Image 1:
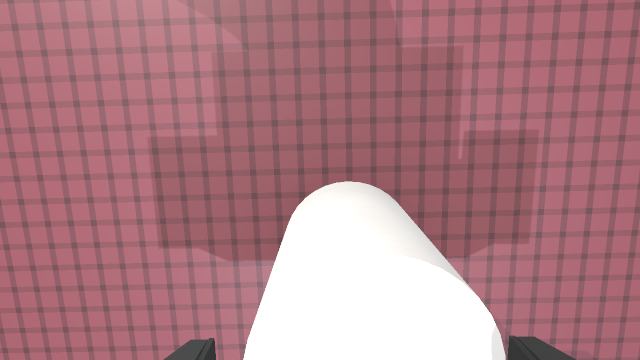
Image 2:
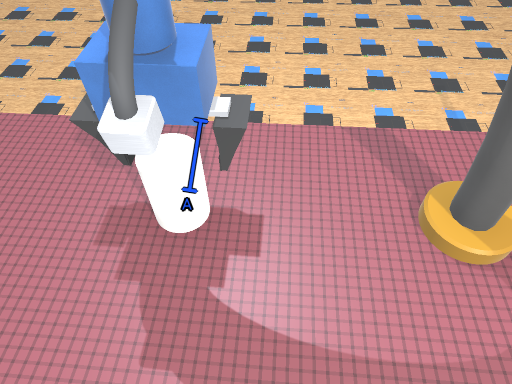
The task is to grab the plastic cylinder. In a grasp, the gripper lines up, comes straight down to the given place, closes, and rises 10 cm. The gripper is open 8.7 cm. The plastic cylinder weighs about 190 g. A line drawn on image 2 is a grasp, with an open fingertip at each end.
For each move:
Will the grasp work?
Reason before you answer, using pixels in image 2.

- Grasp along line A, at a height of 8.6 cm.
Open fingertips: [189, 190] and [200, 120]
Way in: clear.
Between the pads: nothing. They close 0.3 cm short of it.
Answer: No
